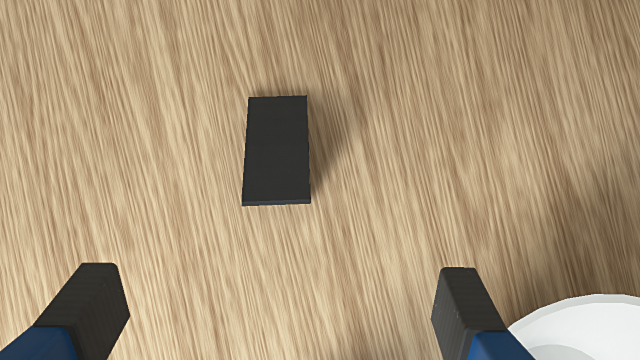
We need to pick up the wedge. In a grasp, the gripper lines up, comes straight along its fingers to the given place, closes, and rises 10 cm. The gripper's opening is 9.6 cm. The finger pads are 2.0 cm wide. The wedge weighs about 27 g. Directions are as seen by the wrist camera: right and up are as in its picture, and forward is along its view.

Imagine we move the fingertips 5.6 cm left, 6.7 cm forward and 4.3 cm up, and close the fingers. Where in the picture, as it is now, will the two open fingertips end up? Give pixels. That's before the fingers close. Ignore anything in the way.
[73, 160] and [277, 163]

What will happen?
A finger hits the wedge on the way in.
